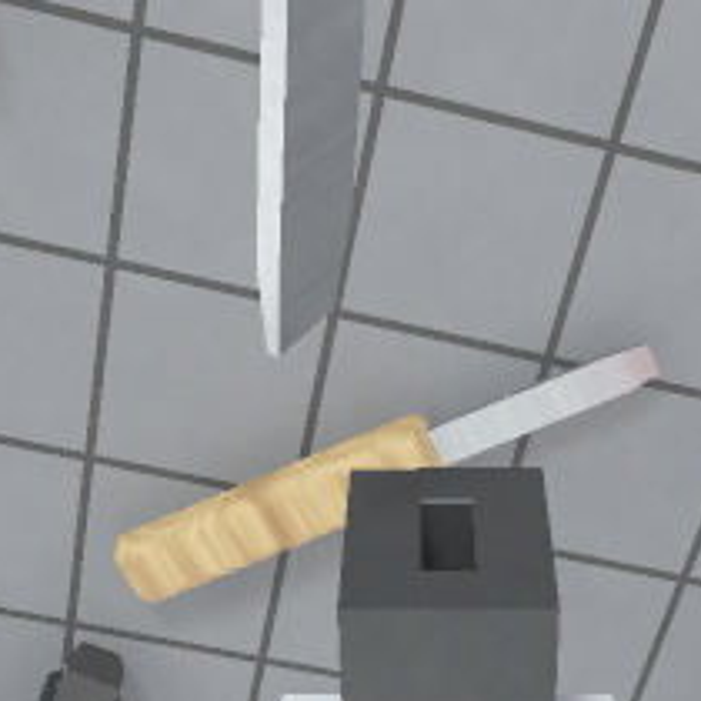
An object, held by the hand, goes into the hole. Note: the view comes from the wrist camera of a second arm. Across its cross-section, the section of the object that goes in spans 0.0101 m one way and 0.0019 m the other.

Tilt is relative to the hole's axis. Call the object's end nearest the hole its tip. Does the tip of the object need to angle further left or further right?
Further right
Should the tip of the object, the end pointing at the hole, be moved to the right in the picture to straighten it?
Yes
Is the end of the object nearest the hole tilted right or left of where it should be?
left
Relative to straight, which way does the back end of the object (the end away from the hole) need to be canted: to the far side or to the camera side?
Far side
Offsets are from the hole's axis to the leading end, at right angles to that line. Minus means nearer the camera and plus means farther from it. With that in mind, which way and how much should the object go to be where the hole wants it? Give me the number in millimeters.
+6.4 mm
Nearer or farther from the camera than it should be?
nearer
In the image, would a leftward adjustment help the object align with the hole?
No
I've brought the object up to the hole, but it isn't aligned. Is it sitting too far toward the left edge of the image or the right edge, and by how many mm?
The left edge, 11.7 mm
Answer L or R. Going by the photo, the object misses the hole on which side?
L
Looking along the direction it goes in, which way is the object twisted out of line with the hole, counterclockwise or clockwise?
It's twisted 28.9° clockwise out of line.
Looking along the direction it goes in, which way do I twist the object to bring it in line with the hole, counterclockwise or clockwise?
Twist it 28.9° counterclockwise.
